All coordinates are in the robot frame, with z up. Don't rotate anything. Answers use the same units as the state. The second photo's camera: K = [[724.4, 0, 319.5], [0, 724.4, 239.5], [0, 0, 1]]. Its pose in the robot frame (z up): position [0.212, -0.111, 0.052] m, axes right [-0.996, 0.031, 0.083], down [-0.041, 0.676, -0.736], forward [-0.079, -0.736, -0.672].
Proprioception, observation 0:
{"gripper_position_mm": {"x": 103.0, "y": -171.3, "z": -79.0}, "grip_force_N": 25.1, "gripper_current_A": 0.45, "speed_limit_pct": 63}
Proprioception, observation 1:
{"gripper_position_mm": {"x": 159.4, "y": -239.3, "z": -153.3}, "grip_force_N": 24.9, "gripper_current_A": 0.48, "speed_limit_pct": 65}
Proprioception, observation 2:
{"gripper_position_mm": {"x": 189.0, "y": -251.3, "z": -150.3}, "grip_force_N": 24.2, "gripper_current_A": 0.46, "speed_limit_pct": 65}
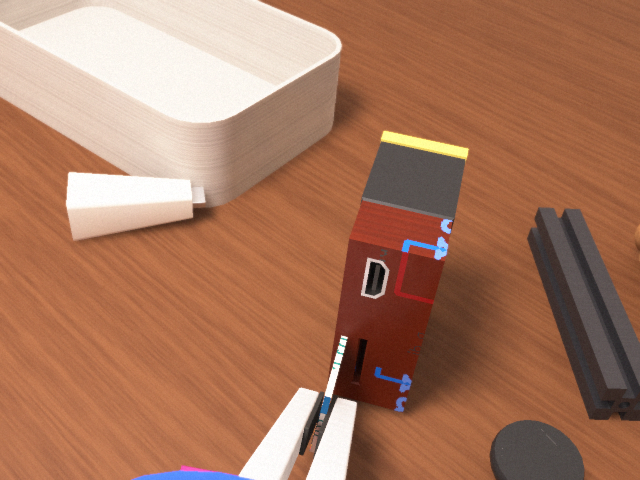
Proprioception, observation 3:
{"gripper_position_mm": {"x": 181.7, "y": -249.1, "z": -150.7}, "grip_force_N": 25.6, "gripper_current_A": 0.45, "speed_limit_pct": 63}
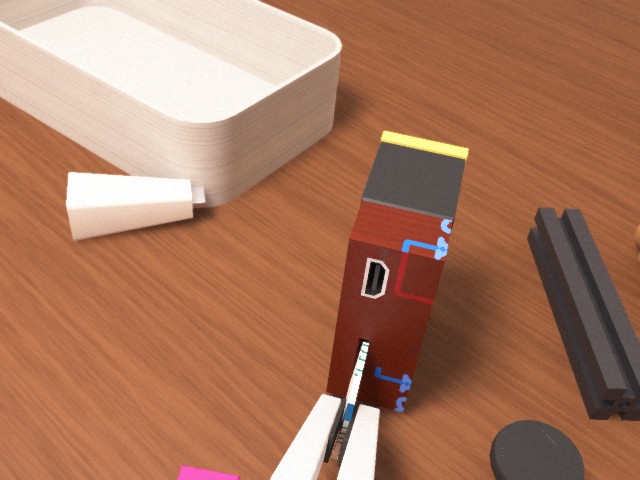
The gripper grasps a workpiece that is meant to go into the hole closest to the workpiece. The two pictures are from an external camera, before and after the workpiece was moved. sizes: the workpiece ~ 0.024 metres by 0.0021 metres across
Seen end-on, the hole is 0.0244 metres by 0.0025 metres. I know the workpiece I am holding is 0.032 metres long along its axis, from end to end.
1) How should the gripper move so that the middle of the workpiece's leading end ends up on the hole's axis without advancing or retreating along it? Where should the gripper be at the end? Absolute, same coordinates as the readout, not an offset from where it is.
{"x": 181.7, "y": -249.1, "z": -150.7}

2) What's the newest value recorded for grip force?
25.6 N

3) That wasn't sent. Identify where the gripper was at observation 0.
{"x": 103.0, "y": -171.3, "z": -79.0}
